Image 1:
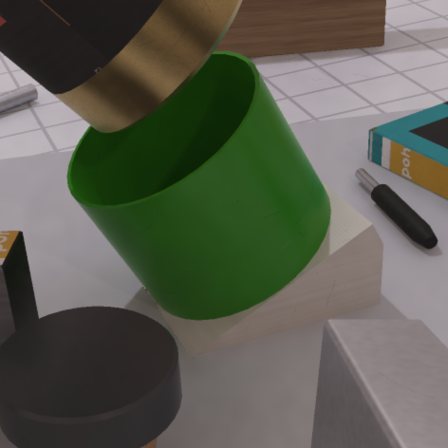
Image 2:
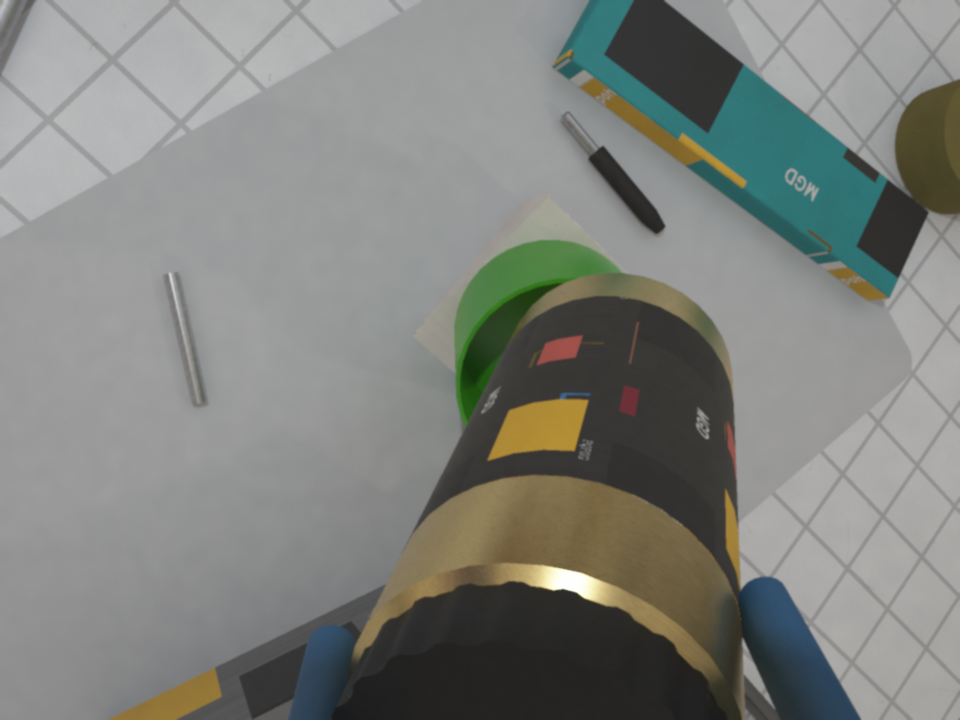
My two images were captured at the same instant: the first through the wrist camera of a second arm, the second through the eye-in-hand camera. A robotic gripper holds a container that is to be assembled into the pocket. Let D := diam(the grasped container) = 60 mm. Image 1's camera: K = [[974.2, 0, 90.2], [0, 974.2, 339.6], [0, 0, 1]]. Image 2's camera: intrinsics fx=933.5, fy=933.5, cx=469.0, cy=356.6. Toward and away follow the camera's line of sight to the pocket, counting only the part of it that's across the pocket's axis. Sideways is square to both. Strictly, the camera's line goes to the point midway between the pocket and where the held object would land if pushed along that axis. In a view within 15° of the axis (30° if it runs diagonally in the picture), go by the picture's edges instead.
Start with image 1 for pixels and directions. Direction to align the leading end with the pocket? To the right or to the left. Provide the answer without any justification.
Left
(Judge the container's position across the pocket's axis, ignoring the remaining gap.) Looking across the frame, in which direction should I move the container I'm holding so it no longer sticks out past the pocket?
To the left.
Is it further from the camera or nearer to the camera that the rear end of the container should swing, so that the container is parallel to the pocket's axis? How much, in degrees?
Nearer, 6 degrees
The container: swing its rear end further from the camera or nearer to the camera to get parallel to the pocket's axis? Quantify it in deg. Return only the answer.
Nearer, 6 degrees
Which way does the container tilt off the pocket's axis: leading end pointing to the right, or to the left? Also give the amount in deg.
Right, 15 degrees
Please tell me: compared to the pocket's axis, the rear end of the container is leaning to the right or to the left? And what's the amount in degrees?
Left, 15 degrees
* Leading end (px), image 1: (169, 47)
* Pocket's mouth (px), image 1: (158, 127)
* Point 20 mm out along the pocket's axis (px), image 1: (123, 74)
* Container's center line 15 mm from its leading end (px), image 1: (130, 11)
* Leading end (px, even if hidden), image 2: (616, 376)
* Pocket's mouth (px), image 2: (565, 384)
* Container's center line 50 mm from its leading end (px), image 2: (595, 471)
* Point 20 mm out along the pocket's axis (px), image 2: (574, 411)
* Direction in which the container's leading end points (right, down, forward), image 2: [0.23, -0.40, 0.89]
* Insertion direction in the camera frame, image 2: [-0.02, -0.33, 0.94]
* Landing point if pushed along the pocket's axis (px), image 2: (605, 353)
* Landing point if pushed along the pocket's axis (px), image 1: (201, 97)
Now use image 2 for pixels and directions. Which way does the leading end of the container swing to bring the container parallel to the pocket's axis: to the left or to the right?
Left
